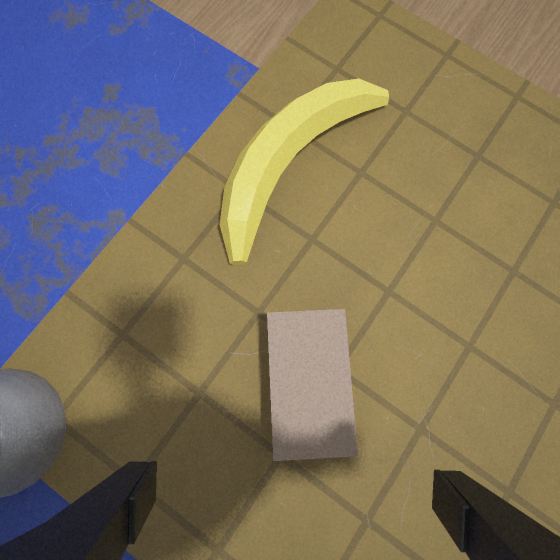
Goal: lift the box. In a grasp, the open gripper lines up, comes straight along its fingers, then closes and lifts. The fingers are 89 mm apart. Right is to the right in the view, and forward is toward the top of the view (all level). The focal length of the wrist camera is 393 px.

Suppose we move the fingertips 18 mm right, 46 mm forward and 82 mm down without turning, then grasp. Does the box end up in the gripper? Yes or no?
Yes
